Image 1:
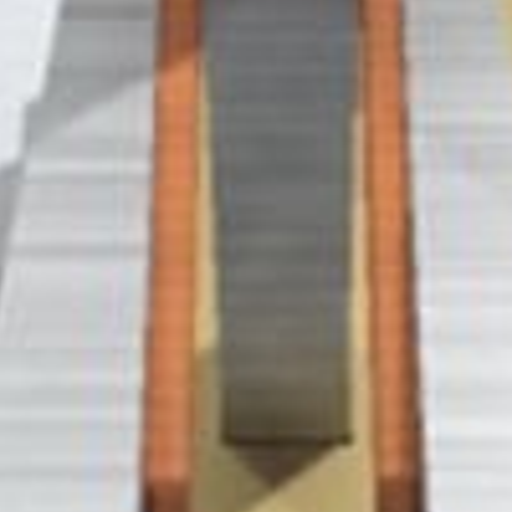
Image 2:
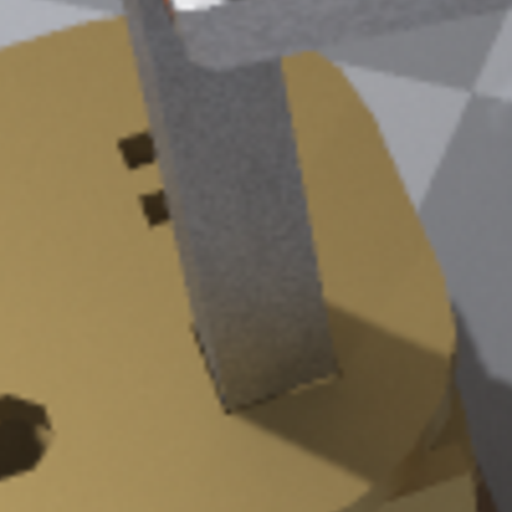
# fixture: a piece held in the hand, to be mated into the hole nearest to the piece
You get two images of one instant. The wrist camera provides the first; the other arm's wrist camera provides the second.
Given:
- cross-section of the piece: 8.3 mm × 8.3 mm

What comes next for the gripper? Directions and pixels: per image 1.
It's lined up and straight, so push it straight in.
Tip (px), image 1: [284, 386]
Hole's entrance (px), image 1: [285, 388]
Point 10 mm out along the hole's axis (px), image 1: [285, 306]
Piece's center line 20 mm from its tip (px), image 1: [283, 215]
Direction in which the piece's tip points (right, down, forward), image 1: [-0.01, 0.64, 0.77]
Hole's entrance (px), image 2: [265, 350]
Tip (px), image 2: [265, 349]
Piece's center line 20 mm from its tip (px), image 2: [230, 177]
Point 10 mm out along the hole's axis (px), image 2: [248, 266]
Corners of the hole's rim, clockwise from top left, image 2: [190, 324], [305, 287], [342, 376], [225, 415]
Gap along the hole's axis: 0 mm
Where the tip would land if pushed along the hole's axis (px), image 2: [266, 350]
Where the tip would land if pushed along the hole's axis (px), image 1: [284, 388]
